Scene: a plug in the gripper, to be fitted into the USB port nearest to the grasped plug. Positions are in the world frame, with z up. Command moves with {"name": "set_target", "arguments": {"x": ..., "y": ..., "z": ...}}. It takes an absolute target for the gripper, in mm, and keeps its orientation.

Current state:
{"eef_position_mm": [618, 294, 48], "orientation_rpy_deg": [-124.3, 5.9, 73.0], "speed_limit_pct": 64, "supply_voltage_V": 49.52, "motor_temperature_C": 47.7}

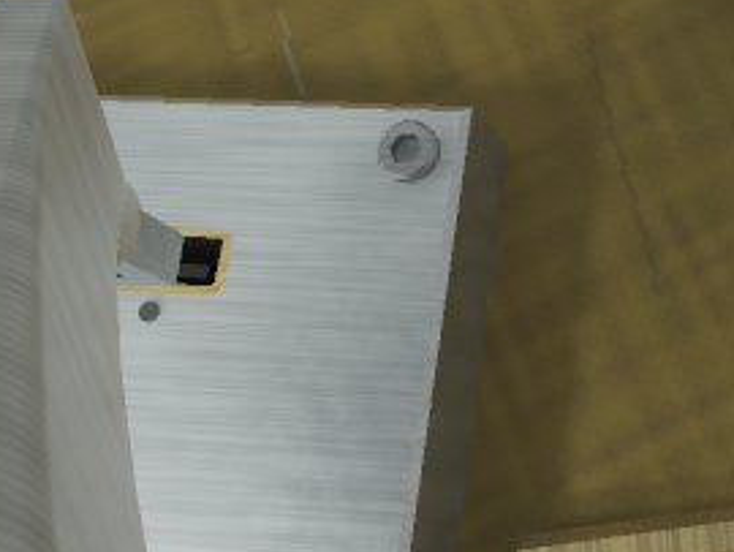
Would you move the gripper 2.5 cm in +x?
{"name": "set_target", "arguments": {"x": 643, "y": 294, "z": 48}}
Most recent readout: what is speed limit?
64%
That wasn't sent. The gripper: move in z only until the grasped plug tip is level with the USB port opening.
{"name": "set_target", "arguments": {"x": 618, "y": 294, "z": 26}}
